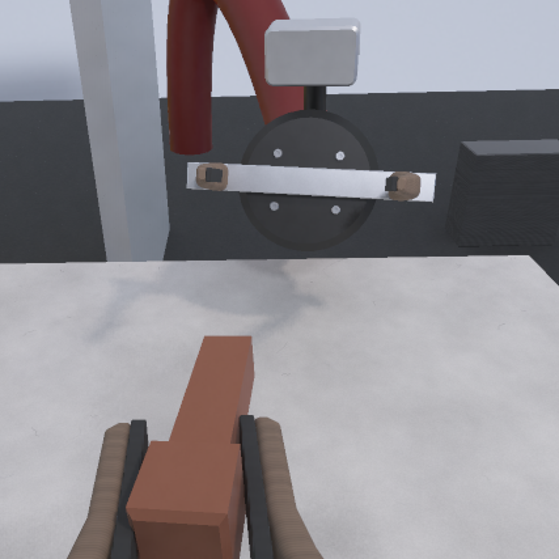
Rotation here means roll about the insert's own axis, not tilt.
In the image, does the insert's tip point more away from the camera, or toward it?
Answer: away
